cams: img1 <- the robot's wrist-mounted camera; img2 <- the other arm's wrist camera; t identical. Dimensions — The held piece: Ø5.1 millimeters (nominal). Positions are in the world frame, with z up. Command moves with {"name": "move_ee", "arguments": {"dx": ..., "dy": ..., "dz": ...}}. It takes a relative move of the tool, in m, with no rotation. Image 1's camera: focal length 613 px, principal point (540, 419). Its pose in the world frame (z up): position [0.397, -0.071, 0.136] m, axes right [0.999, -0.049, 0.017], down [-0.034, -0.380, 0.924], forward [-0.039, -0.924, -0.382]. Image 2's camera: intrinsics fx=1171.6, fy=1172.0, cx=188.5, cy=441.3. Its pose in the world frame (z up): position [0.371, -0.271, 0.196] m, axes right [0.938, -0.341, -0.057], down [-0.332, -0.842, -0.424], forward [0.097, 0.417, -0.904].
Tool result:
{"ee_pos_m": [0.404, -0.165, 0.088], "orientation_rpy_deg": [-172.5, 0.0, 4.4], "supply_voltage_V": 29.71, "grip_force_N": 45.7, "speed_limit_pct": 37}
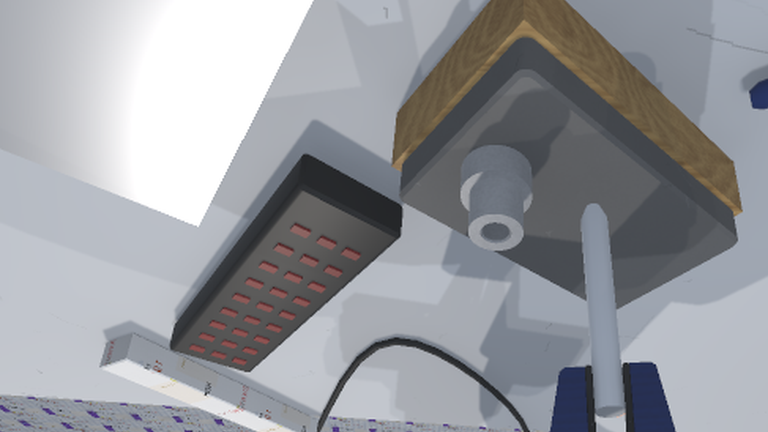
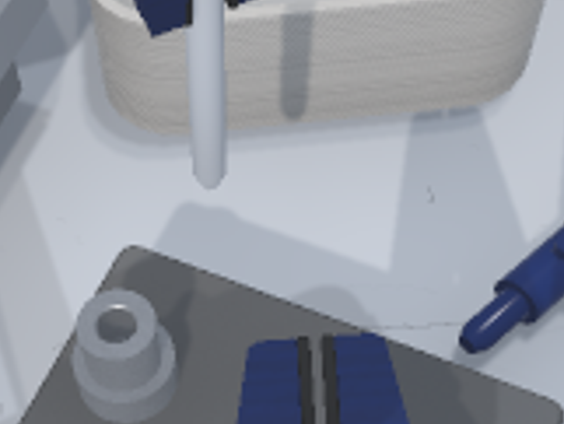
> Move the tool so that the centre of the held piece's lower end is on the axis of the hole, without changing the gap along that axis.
{"name": "move_ee", "arguments": {"dx": -0.021, "dy": -0.014, "dz": 0.000}}
